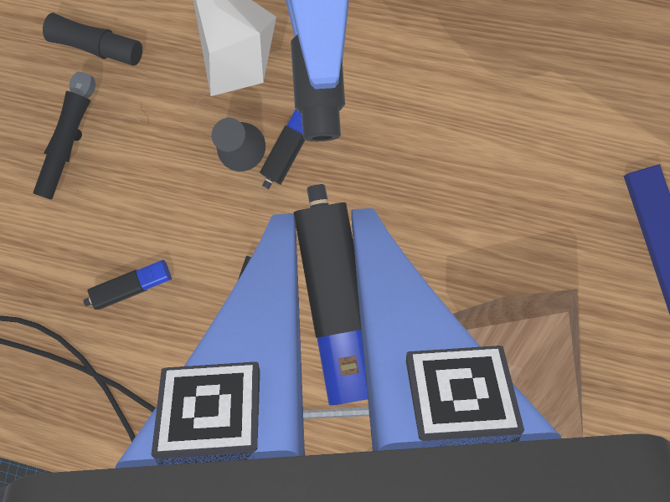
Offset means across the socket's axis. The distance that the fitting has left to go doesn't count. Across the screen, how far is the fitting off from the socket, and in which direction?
2.2 mm to the left
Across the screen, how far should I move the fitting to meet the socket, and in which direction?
2.2 mm to the right
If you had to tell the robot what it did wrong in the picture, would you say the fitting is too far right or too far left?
I'd say it's too far left.
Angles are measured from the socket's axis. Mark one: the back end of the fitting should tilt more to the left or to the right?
left
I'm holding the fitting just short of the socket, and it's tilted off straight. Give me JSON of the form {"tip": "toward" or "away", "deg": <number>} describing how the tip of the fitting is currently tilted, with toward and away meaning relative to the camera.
{"tip": "away", "deg": 3.4}
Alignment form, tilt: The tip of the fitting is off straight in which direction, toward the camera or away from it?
The tip is off straight by 3.4° away from the camera.
